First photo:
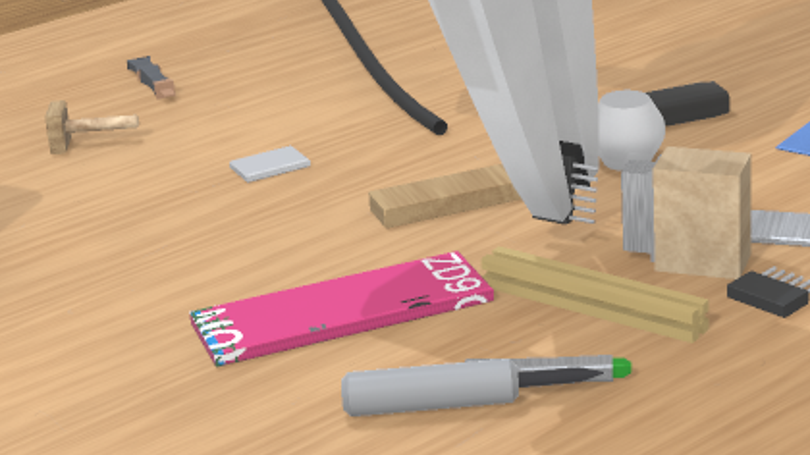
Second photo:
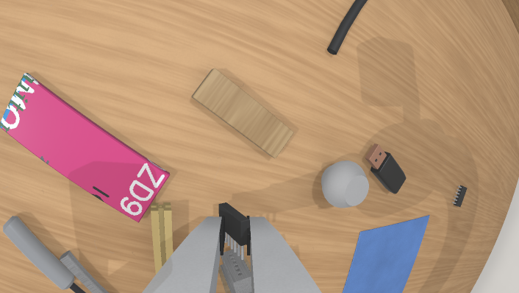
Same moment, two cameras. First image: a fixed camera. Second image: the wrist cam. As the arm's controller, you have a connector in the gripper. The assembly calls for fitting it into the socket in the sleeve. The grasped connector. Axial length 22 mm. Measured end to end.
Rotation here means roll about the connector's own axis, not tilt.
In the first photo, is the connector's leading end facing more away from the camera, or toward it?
toward

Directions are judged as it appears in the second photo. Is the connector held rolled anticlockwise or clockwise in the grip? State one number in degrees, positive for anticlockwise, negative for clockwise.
30

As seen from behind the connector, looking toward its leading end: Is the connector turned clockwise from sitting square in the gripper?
no
